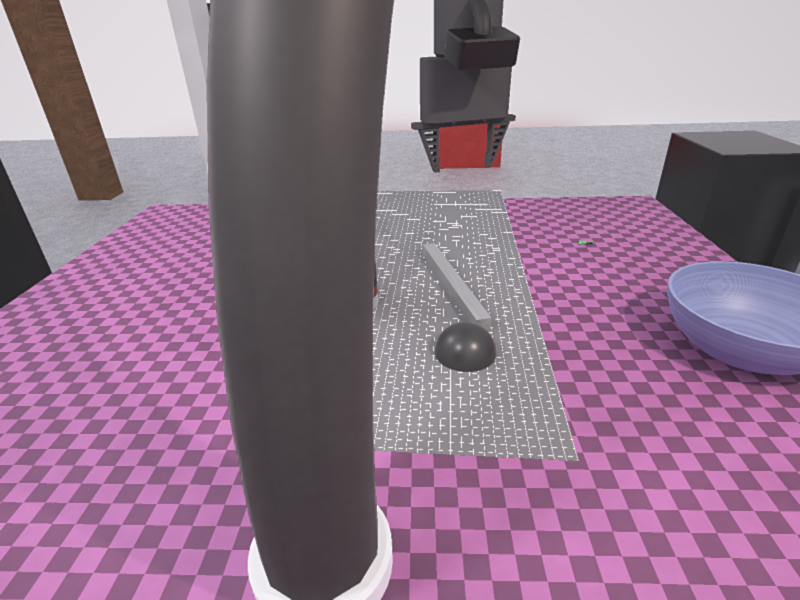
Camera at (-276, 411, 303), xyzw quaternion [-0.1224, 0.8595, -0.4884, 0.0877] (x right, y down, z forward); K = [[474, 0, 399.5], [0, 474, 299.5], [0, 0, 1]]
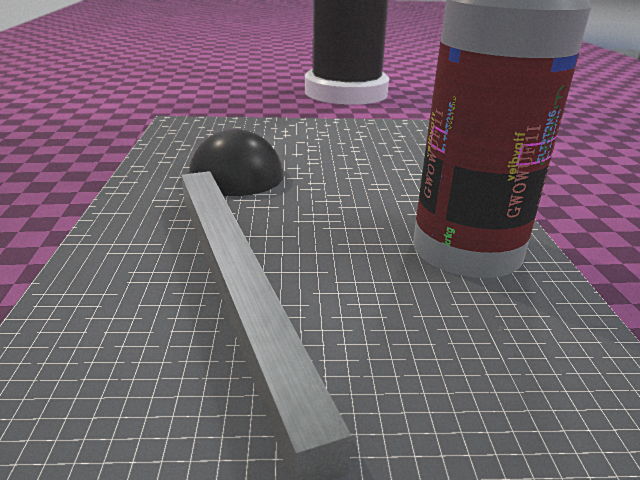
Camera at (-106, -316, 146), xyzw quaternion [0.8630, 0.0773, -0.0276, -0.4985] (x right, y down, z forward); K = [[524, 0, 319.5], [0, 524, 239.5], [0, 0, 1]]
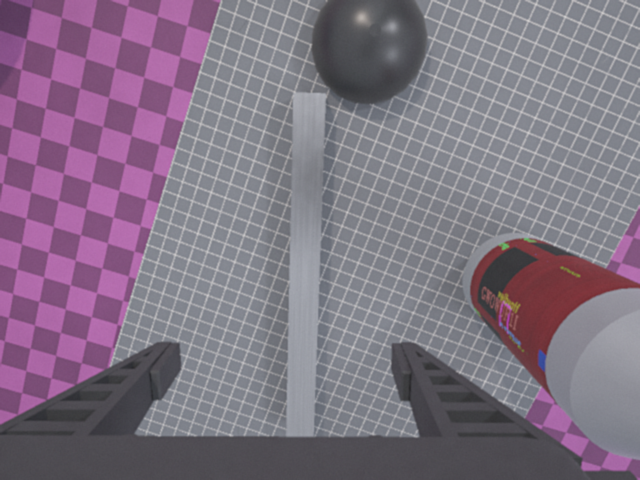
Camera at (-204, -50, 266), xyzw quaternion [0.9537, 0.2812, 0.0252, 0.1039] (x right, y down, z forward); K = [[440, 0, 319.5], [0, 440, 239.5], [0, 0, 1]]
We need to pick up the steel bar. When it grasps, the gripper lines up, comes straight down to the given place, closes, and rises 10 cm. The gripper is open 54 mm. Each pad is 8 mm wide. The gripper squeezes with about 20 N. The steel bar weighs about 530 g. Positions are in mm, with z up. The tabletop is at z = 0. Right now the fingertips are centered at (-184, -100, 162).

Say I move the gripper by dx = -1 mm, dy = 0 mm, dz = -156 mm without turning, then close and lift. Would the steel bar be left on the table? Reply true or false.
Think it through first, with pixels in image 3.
Open fingertips: (261, 233) and (350, 233)
Their height above the table: 6 mm
Way in: clear.
The fingers overlap it by 12 mm from their tips.
Width at the pads: 17 mm
Once gripped, the pads press on it head-on.
Weight: about 530 g
Center of mass: (304, 276), 26 mm horizontally from the middle of where it's gripped
The pads can hold that.
Answer: false
